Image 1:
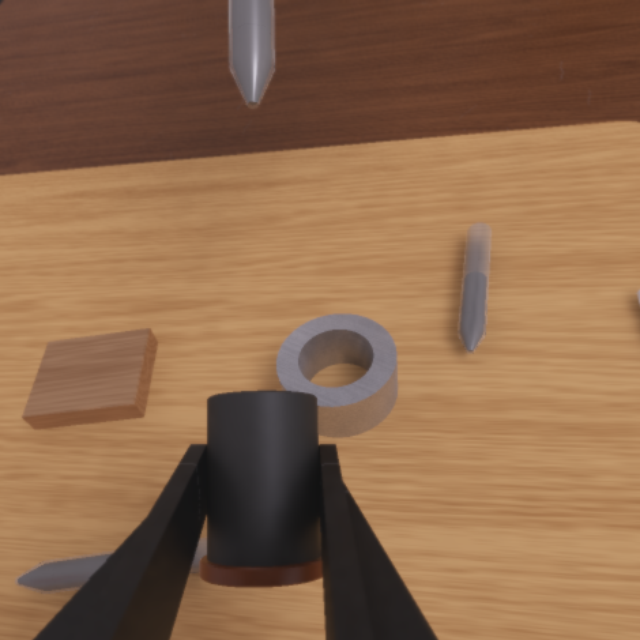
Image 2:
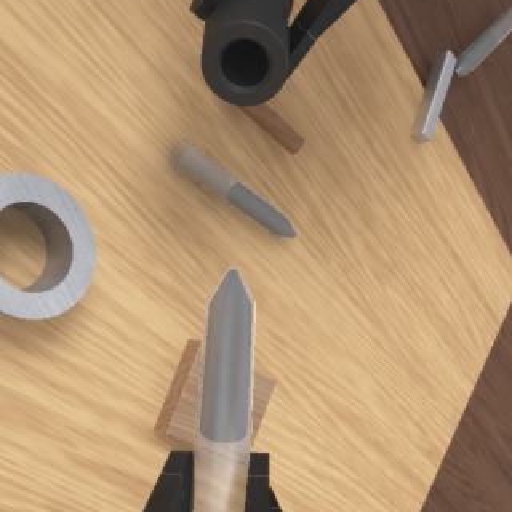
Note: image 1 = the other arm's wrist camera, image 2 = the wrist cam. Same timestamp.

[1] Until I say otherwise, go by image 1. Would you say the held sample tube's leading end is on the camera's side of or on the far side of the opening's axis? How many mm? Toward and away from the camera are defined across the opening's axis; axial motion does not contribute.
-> Far side, 2.0 mm

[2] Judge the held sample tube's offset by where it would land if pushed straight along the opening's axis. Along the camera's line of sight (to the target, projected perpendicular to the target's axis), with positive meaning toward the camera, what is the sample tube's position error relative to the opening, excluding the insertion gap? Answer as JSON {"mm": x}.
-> {"mm": -2.0}

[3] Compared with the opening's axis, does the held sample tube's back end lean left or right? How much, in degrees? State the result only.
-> 0 degrees
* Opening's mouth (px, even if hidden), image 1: [262, 397]
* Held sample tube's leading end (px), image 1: [252, 105]
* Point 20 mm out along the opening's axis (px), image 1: [261, 305]
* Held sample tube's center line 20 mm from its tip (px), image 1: [251, 25]
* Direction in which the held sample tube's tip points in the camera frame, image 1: [0.02, 0.99, -0.11]
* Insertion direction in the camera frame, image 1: [0.02, 0.99, -0.11]
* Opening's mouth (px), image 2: [244, 66]
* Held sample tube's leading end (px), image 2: [233, 269]
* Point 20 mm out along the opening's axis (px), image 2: [241, 116]
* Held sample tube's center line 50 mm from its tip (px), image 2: [220, 485]
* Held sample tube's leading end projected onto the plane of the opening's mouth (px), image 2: [244, 75]
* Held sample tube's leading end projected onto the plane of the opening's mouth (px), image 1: [255, 398]
